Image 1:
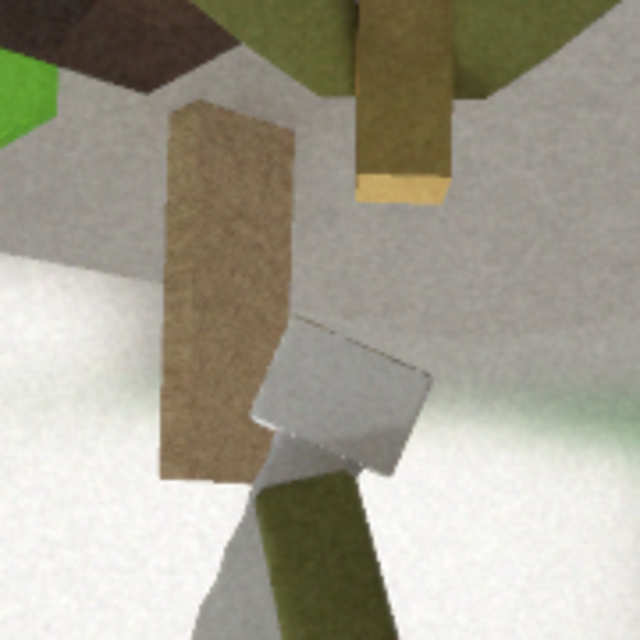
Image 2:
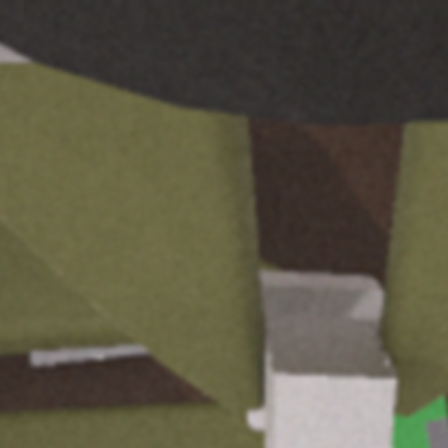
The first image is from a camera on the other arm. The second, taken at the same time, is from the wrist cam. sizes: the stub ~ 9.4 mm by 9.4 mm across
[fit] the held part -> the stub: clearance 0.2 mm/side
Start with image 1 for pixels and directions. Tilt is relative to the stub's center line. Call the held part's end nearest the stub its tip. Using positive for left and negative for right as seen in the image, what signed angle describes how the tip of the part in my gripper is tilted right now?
-23°

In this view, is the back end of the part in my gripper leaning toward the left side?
Yes

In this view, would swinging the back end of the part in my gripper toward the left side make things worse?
Yes

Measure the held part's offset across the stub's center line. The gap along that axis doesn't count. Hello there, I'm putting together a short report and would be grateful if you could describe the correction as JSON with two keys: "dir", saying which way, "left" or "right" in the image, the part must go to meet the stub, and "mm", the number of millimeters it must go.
{"dir": "right", "mm": 4.1}

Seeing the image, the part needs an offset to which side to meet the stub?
The right

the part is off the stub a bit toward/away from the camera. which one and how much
away, 3.9 mm

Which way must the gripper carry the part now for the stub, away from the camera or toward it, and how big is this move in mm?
Toward the camera, 3.9 mm.

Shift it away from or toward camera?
Toward
